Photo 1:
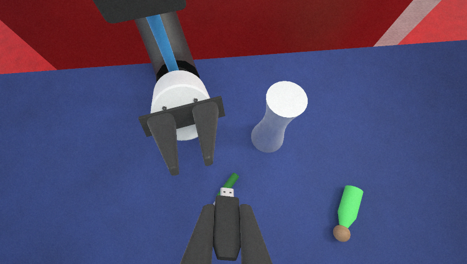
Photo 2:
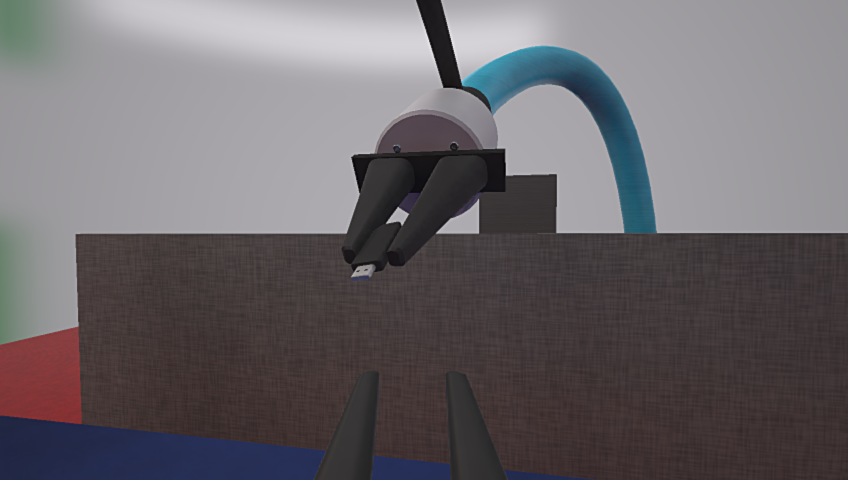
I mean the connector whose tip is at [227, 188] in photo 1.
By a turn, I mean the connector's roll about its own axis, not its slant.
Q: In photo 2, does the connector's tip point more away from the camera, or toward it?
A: toward

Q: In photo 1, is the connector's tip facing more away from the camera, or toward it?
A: away

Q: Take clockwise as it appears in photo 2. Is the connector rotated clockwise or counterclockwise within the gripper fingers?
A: counterclockwise
